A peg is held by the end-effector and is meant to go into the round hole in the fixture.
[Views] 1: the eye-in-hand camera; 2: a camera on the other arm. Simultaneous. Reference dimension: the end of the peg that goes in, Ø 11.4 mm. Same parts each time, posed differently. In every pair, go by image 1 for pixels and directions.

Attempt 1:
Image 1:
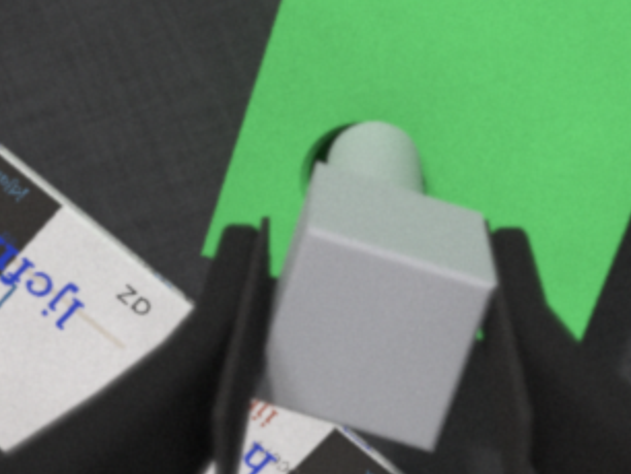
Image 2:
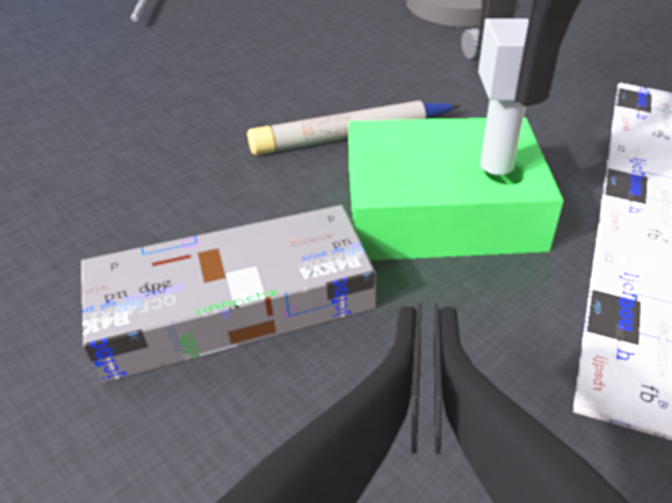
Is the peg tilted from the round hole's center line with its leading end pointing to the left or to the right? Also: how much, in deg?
0.0°
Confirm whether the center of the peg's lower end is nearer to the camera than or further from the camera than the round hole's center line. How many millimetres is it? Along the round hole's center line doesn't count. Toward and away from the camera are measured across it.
nearer, 2.9 mm
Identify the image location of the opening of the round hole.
[361, 181]
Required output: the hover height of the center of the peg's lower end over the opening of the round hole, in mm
2.7 mm

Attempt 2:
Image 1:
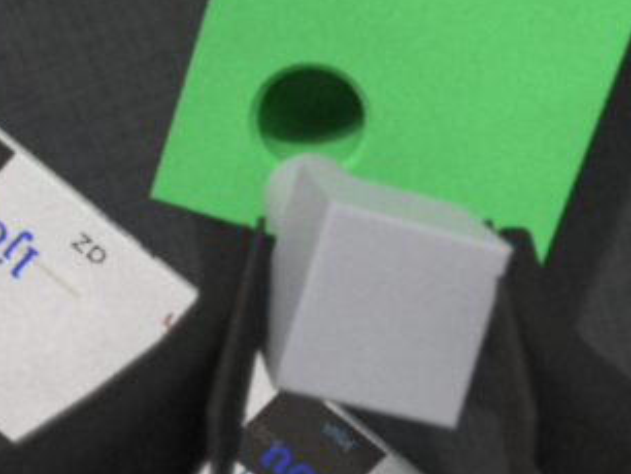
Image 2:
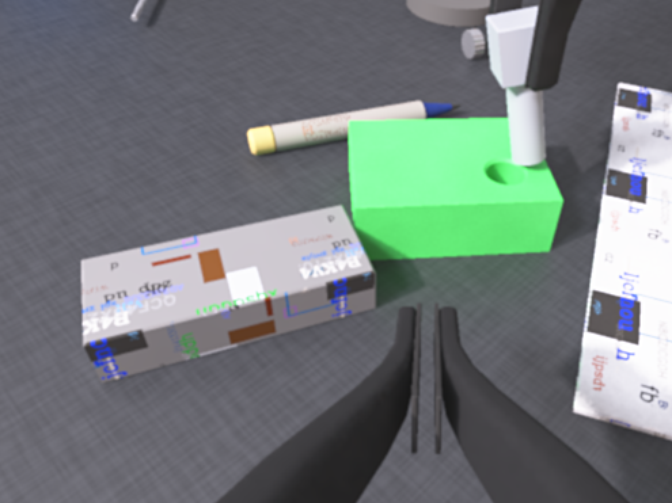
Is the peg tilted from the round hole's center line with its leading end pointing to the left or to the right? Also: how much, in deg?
left, 10.8°
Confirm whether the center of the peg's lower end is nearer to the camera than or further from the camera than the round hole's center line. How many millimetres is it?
further, 8.4 mm
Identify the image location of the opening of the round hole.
[310, 123]
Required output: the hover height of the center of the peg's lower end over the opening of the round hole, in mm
3.9 mm

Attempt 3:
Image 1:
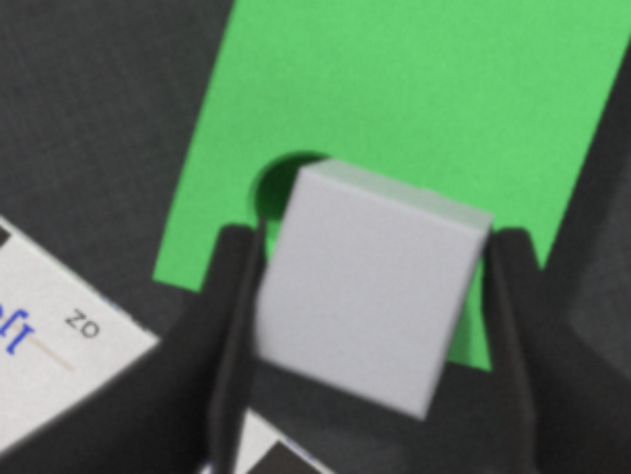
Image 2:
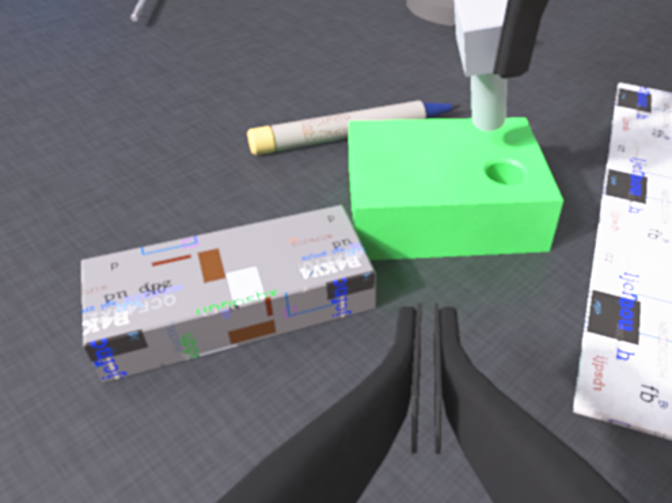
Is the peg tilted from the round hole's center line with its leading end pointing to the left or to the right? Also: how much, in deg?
right, 9.2°
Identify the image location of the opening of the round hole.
[305, 206]
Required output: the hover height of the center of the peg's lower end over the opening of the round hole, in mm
13.3 mm
